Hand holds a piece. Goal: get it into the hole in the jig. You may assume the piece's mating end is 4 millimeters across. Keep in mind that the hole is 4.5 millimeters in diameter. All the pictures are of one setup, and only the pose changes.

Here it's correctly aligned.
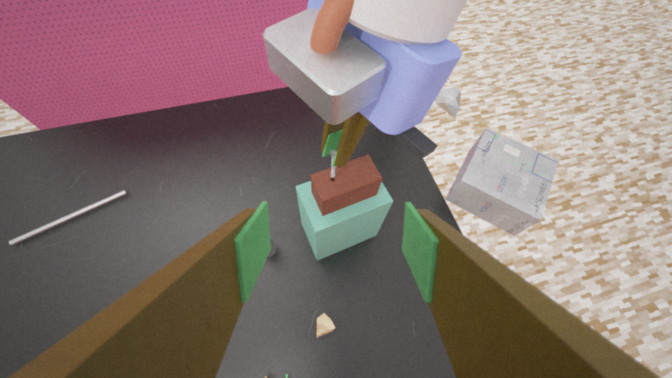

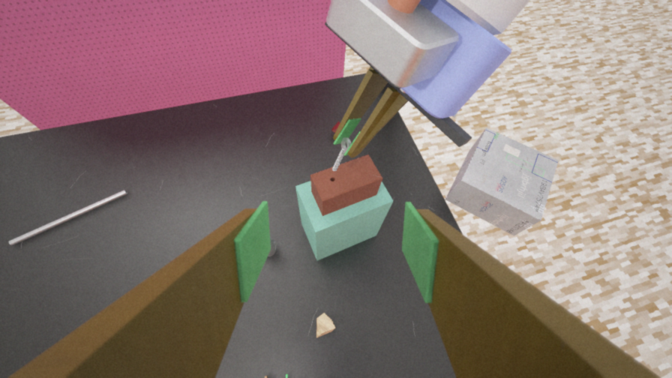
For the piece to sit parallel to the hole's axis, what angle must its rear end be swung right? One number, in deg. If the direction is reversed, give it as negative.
-14

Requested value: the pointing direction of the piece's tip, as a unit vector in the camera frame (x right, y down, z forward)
[-0.30, 0.55, 0.78]

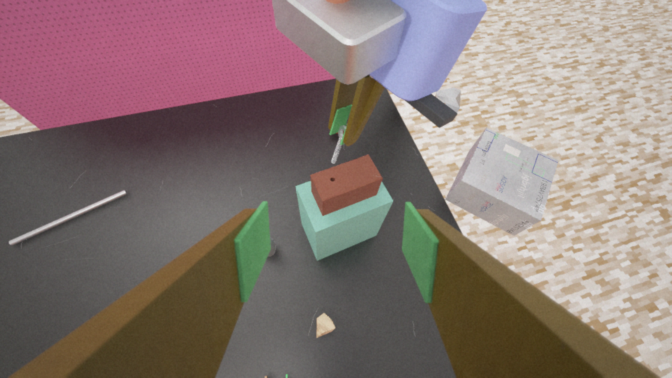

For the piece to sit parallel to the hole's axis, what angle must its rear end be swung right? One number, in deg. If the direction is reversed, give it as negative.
-12

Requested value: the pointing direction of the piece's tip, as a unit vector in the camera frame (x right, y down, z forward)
[-0.25, 0.64, 0.73]

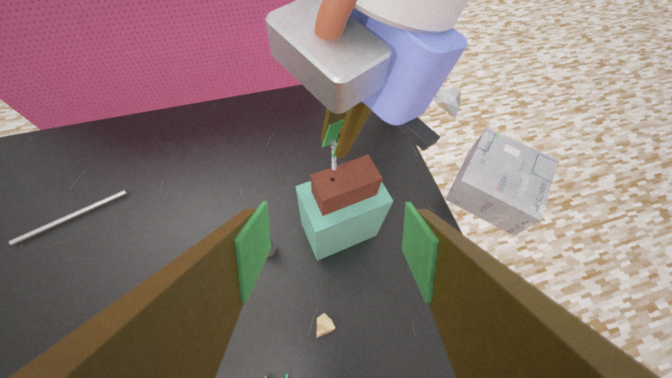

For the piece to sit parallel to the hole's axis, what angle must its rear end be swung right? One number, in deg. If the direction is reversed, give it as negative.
+2

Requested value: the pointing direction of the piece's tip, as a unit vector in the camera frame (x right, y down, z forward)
[0.00, 0.52, 0.86]

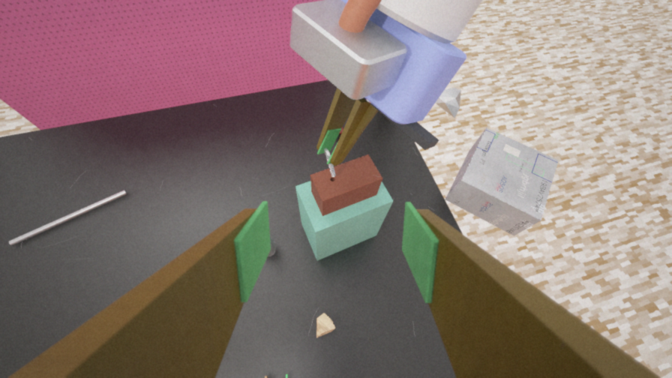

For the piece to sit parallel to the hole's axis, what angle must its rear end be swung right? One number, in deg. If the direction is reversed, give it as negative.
+10

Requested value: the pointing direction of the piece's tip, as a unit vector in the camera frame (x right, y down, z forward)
[0.14, 0.49, 0.86]

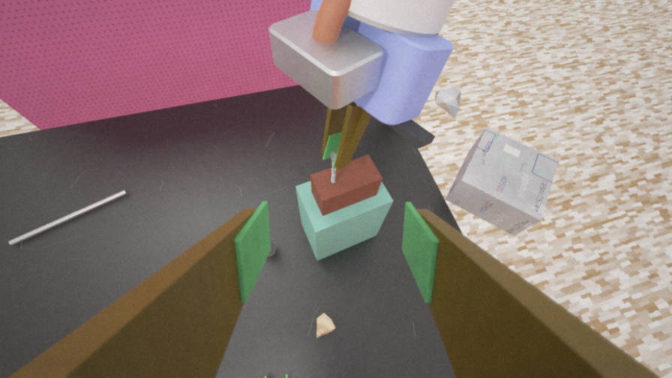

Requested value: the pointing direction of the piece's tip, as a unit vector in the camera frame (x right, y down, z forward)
[-0.04, 0.58, 0.81]

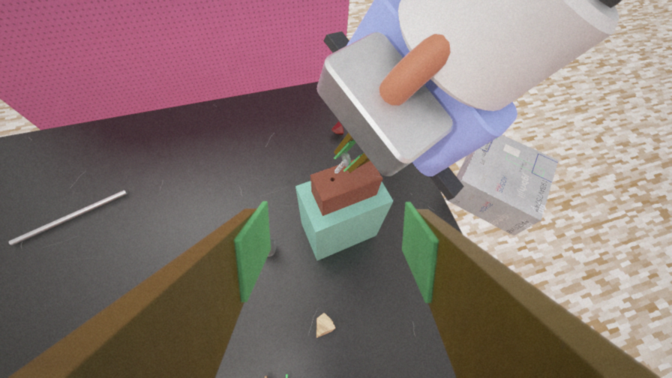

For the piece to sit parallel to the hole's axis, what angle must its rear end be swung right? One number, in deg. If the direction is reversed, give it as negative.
-13

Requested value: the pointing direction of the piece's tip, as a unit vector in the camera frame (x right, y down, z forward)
[-0.25, 0.25, 0.94]

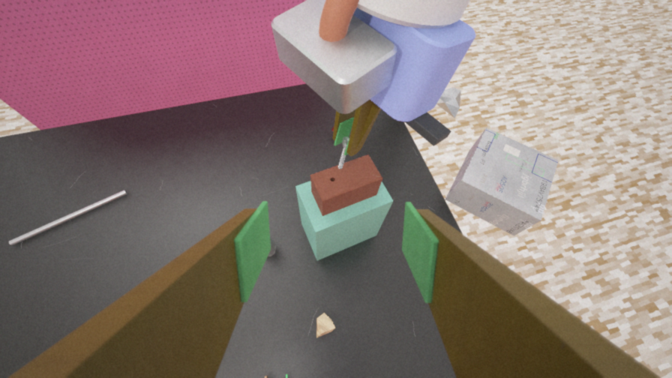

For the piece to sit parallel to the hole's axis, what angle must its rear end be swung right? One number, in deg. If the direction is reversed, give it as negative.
-6

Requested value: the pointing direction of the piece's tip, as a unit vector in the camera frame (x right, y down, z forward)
[-0.16, 0.55, 0.82]
